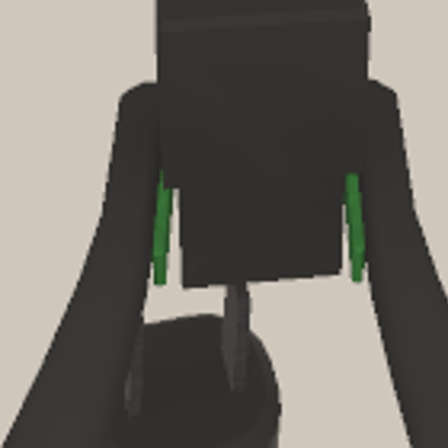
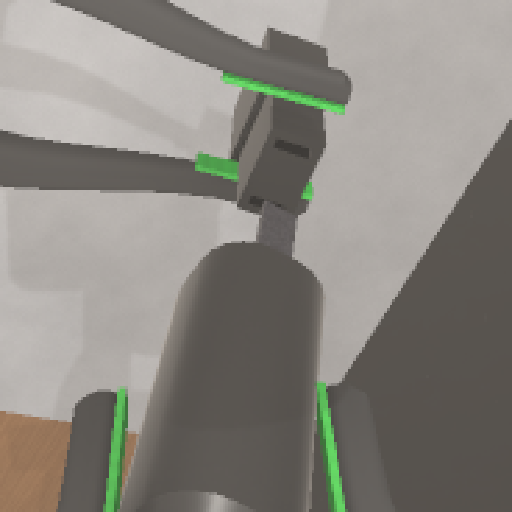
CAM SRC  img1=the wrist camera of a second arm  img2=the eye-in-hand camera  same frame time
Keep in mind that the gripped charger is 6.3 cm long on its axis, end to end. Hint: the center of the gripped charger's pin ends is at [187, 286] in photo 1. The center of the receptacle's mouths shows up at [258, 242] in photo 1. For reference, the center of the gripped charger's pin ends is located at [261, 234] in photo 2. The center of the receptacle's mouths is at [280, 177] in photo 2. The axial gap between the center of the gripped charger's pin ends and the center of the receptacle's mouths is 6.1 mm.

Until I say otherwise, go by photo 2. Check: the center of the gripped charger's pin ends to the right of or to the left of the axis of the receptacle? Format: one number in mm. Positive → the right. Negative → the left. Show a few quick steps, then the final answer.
Tip at [261, 234], receptacle at [280, 177]
Gap along the axis ≈ 6.1 mm
Pushed straight in, it lands at [261, 213]
Its miss has a component of 18.2 px to the left
Scale that way ≈ 5.55 px/mm
Offset = 18.2 / 5.55 = 3.3 mm
=> -3.3
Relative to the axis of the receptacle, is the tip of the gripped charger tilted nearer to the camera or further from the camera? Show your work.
If it were straight, the gripped charger would be seen about 37° from end-on
It's seen about 39° from end-on
Its tail end leans 39 - 37 = 2° further from the camera, so its tip points nearer to the camera
=> nearer
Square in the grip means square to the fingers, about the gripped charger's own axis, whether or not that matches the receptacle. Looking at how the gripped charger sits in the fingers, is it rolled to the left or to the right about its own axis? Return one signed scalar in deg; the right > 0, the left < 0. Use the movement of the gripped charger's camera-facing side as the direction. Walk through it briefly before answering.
Across its tip, its midline runs from [245, 225] to [276, 242]
Square in the fingers, that would run from [243, 232] to [279, 235]
So it's rolled about 30° to the right
=> 30
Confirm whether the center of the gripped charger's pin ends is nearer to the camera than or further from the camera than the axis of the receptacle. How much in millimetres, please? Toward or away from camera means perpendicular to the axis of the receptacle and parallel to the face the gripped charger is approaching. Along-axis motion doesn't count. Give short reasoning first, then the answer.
Photo 2: tip at [261, 234], receptacle at [280, 177]
Photo 1: tip at [187, 286], receptacle at [258, 242]
Let g be the gap along the axis, d the offset away from photo 2's camera, and s the offset to the right in photo 2
s ≈ -3.3 mm
In photo 2 it looks 9.9 mm out along the axis: 0.55 g + 0.84 d + 0.02 s = 9.9
In photo 1 it looks 4.5 mm out along the axis: 0.62 g - 0.22 d - 0.75 s = 4.5
Solving: g = 6.1 mm, d = 7.9 mm
=> further, 7.9 mm
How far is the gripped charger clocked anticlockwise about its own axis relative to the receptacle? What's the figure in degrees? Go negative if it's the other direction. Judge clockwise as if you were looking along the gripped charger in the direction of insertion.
-9
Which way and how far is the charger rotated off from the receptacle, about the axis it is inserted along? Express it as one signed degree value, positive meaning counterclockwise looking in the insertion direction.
-9°
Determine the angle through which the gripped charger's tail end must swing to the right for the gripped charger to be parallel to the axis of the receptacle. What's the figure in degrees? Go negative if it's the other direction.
6
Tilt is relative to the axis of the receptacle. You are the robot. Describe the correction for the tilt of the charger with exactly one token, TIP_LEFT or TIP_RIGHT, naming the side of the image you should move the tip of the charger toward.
TIP_LEFT
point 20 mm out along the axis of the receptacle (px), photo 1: [258, 354]
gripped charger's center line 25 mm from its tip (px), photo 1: [179, 436]
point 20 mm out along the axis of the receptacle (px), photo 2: [280, 247]
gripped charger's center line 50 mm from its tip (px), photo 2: [218, 478]
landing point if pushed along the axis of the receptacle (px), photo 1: [185, 250]
